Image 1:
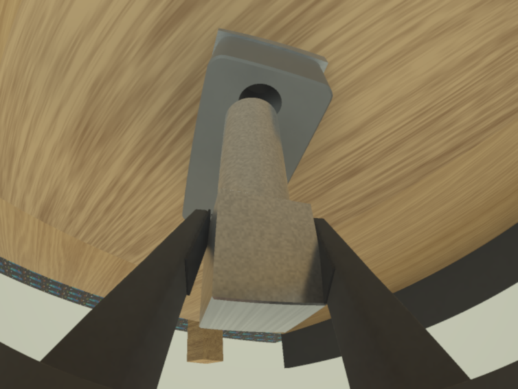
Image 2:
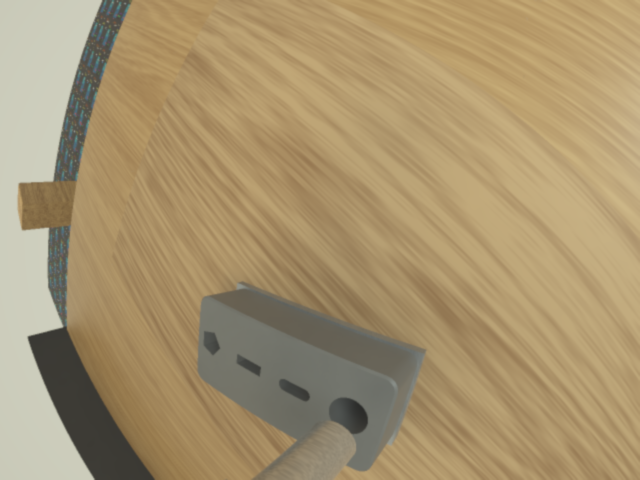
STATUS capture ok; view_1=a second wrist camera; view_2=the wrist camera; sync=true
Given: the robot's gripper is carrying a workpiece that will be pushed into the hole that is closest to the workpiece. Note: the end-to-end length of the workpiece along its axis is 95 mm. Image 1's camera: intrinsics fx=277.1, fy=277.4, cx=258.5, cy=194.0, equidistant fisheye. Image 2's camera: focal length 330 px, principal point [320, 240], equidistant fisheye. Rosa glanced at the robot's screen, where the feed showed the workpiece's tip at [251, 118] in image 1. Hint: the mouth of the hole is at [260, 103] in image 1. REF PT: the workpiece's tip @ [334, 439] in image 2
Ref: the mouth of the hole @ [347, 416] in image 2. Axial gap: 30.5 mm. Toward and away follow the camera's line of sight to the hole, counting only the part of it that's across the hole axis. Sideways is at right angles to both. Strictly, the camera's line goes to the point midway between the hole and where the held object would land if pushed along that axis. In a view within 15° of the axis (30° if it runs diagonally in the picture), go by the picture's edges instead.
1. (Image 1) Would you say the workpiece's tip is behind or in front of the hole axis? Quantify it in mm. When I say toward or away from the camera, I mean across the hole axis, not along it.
8 mm in front
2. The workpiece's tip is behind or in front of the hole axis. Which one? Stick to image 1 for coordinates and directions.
in front
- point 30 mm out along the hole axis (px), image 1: [259, 131]
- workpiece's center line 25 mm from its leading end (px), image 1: [252, 150]
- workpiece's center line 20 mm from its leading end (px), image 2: [313, 461]
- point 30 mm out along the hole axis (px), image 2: [322, 441]
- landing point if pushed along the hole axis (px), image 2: [359, 412]
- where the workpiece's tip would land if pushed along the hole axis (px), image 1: [253, 91]
